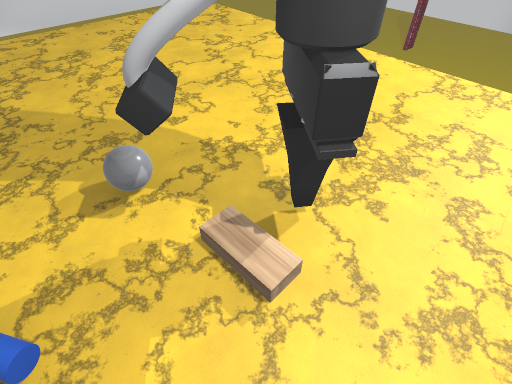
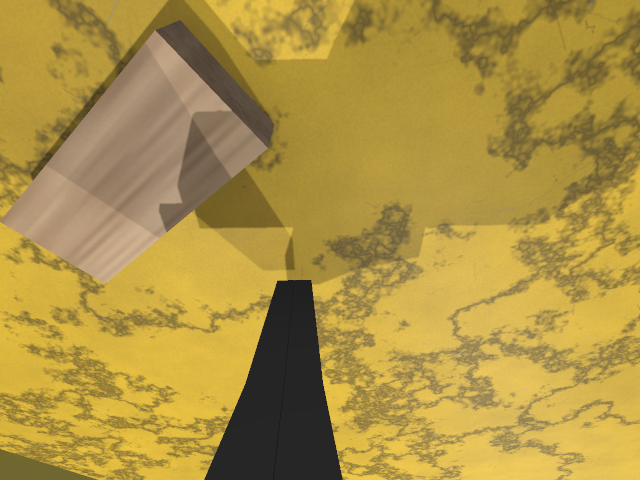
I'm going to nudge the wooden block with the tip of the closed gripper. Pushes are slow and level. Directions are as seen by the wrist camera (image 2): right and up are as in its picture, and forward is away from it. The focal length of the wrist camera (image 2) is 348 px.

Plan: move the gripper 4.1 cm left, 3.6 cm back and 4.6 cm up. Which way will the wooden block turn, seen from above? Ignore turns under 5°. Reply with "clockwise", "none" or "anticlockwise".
anticlockwise

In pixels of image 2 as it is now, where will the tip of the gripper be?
(136, 145)

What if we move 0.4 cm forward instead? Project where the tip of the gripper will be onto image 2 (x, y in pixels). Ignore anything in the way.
(296, 290)
